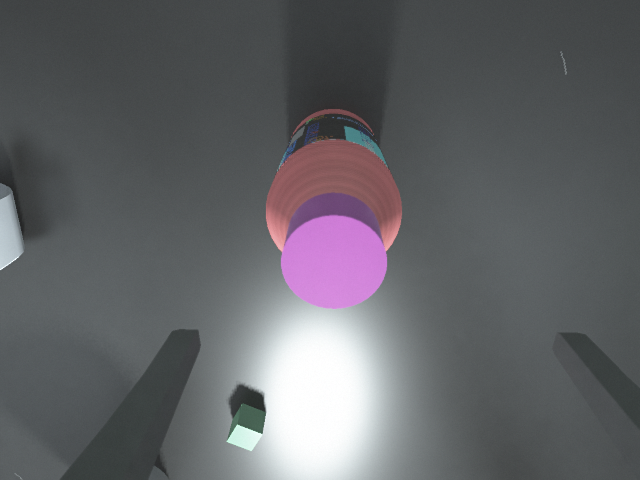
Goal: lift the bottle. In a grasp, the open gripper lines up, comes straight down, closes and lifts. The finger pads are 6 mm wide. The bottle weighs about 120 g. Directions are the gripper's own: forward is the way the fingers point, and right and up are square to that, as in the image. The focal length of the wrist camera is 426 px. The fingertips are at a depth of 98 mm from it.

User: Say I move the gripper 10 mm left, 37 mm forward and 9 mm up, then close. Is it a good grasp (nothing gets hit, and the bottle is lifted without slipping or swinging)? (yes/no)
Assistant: yes

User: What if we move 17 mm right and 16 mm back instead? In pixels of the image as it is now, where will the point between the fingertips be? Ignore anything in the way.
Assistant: (468, 393)

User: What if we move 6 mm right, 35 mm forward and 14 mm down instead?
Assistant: (381, 303)

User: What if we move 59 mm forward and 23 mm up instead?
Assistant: (362, 167)

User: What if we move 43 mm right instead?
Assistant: (566, 340)

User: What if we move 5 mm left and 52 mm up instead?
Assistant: (362, 100)

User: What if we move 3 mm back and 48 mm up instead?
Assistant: (389, 126)

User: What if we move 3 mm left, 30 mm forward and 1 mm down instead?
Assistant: (355, 278)
